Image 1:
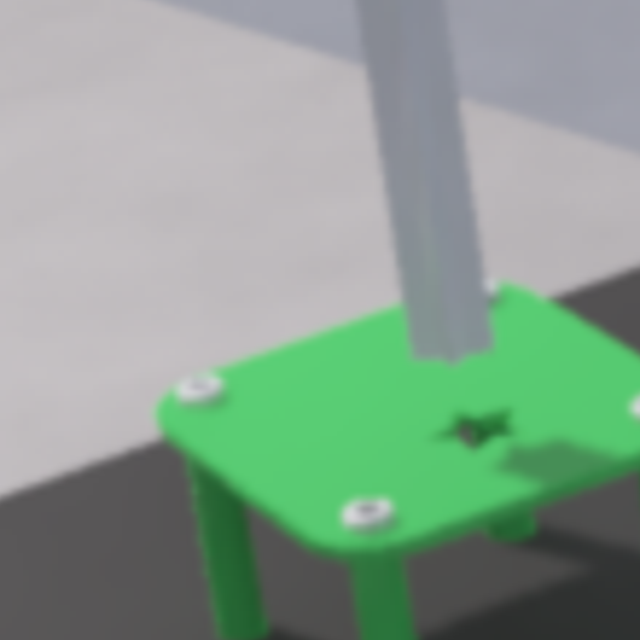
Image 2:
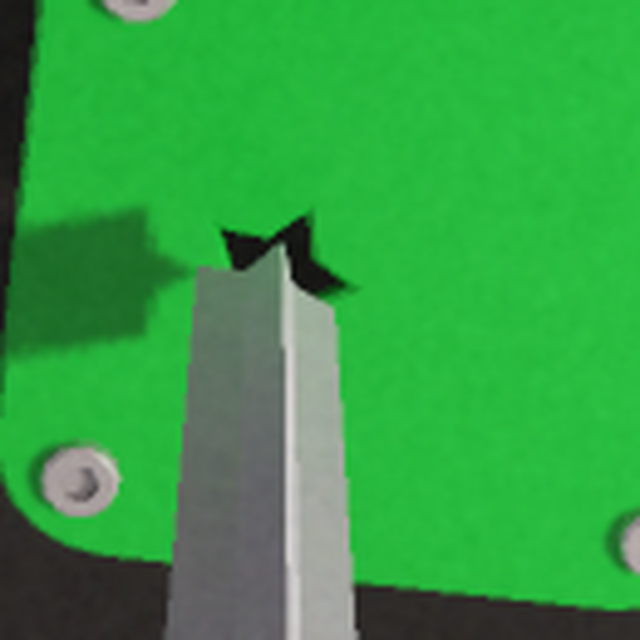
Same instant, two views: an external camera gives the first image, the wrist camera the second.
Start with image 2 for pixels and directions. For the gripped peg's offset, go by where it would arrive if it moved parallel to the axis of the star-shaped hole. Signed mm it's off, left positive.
0.9 mm

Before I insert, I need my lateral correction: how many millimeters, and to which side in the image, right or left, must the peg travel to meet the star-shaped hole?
0.9 mm, right

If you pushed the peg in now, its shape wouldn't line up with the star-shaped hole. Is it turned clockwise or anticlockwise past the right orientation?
It's turned anticlockwise past it.

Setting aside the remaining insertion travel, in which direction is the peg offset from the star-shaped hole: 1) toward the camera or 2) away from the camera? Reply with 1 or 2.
1

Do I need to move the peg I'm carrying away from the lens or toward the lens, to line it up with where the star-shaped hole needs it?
I need to move it away from the lens.
